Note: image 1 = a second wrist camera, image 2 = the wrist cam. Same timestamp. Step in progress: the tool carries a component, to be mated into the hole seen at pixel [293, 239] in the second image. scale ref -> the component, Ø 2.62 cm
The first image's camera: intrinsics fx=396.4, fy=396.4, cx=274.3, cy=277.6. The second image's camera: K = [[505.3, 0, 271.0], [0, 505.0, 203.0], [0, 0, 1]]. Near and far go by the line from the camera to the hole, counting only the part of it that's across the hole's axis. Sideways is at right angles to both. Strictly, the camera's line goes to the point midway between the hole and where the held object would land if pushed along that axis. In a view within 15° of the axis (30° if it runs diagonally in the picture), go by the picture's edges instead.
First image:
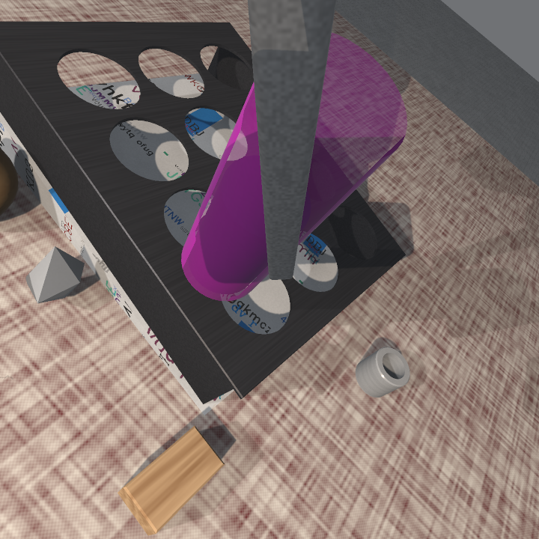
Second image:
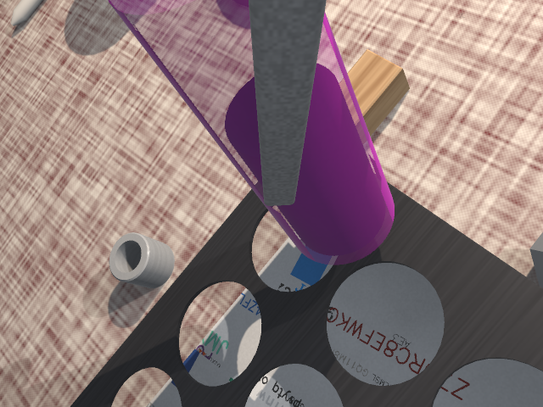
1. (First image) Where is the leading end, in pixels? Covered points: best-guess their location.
[221, 263]
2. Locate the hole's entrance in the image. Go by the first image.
[257, 295]
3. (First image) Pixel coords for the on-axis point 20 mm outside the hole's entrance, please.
[285, 271]
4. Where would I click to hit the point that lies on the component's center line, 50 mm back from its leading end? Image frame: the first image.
[281, 175]
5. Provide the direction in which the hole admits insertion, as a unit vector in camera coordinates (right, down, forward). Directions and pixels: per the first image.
[-0.49, 0.42, 0.76]
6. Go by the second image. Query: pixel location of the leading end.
[341, 217]
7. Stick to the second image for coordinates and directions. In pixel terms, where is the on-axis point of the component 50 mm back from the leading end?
[262, 74]
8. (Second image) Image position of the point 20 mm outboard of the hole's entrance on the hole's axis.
[256, 214]
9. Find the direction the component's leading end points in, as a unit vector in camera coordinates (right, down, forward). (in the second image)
[0.37, 0.50, 0.78]
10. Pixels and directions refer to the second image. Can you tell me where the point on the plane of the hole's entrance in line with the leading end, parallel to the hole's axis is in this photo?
[358, 233]
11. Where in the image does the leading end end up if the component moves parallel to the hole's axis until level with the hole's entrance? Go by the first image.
[208, 278]
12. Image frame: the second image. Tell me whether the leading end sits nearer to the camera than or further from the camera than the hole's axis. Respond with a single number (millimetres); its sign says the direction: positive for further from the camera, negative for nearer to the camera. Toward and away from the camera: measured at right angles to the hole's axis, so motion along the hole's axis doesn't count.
-15
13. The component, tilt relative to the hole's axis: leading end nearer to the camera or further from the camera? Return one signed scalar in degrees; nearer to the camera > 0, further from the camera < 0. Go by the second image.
0
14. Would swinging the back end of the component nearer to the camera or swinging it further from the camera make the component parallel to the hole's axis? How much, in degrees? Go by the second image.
0°
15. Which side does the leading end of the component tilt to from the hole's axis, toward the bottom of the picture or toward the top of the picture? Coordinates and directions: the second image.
Down
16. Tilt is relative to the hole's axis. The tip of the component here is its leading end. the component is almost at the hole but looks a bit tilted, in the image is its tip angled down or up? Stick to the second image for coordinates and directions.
its tip is angled down.
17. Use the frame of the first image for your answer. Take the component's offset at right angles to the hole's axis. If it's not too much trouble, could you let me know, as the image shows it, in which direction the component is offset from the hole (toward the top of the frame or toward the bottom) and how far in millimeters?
Toward the top of the frame, 16 mm
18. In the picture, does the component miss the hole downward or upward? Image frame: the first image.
It misses upward in the picture.
